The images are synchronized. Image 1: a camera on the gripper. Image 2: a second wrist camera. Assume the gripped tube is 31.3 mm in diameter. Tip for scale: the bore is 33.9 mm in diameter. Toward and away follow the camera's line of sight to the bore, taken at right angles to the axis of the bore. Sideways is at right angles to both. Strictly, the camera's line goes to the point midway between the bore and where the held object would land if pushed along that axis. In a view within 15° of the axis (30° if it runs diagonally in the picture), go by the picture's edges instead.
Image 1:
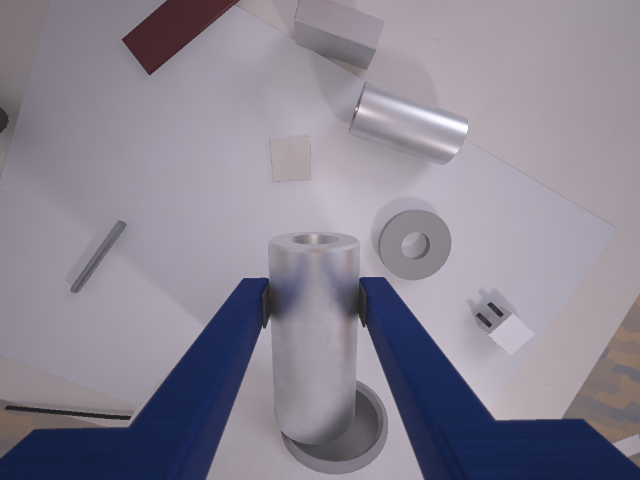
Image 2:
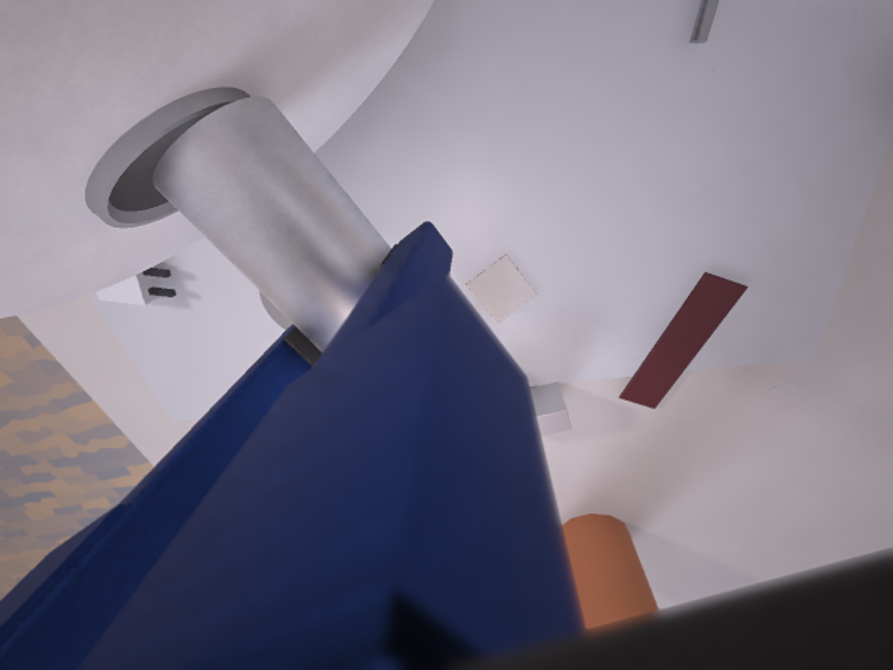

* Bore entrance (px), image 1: [333, 412]
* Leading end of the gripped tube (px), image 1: [314, 406]
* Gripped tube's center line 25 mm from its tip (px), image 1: [314, 349]
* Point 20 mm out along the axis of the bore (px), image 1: [332, 366]
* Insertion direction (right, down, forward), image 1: [0.02, 0.98, 0.20]
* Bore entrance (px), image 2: [191, 168]
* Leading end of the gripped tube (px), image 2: [218, 147]
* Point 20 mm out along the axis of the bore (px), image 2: [262, 240]
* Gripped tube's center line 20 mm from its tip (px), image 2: [286, 222]
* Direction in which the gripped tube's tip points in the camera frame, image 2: [-0.60, -0.72, -0.34]
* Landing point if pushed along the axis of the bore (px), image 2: [216, 145]
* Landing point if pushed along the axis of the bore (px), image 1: [314, 407]
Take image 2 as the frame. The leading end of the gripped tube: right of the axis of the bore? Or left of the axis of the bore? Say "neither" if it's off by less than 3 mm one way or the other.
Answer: Right
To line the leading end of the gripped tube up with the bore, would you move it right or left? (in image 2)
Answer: Left
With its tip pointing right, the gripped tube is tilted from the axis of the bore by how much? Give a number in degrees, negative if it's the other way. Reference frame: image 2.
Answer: 1
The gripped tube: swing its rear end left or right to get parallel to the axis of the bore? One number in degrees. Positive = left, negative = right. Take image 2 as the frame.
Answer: -1
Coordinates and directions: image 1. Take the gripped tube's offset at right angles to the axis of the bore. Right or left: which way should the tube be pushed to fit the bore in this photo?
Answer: It should be pushed to the right.
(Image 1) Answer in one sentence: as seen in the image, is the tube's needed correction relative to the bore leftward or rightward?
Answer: Its needed correction is rightward.
